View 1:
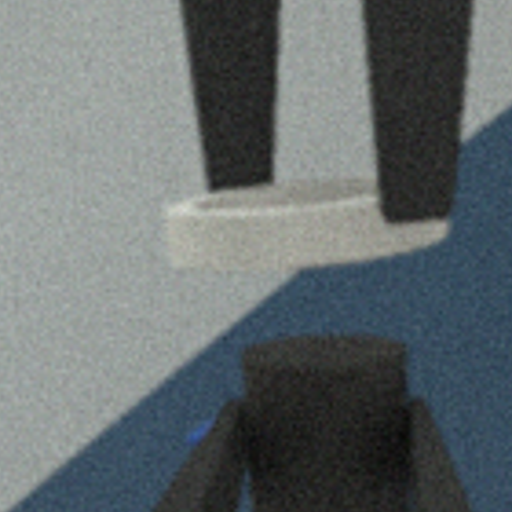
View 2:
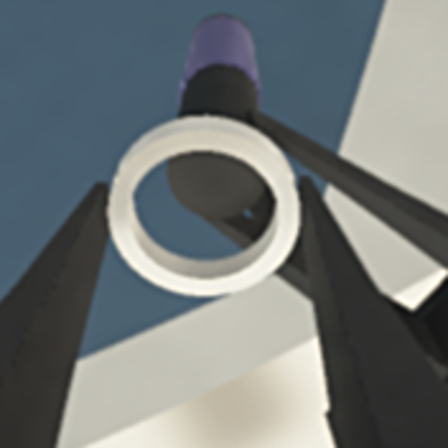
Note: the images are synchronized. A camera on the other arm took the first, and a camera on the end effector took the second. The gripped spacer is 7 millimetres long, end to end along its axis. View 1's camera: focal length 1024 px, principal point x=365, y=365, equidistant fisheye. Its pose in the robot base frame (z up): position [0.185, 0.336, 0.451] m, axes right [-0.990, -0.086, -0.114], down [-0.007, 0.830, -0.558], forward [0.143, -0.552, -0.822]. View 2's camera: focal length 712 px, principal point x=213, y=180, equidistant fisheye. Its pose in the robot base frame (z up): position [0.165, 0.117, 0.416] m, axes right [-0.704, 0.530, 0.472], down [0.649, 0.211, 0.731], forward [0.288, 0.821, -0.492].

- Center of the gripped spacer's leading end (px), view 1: x=309, y=243
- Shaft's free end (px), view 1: x=324, y=349
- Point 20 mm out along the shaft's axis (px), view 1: x=319, y=209
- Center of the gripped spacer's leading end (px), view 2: x=204, y=201
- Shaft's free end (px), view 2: x=217, y=173
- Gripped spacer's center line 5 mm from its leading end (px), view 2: x=204, y=212
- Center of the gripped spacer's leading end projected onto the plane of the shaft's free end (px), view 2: x=206, y=174
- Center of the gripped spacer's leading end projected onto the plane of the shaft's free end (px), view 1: x=312, y=347
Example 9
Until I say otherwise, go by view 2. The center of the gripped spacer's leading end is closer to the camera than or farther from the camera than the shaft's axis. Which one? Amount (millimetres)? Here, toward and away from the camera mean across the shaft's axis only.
Farther, 0.4 mm
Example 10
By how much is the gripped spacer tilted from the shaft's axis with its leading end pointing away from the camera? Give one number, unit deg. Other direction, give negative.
-5
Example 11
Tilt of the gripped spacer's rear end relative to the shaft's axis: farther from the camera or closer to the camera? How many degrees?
Farther, 5 degrees
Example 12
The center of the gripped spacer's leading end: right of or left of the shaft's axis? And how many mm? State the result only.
Left, 2.5 mm
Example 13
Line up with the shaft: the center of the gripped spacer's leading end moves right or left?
Right
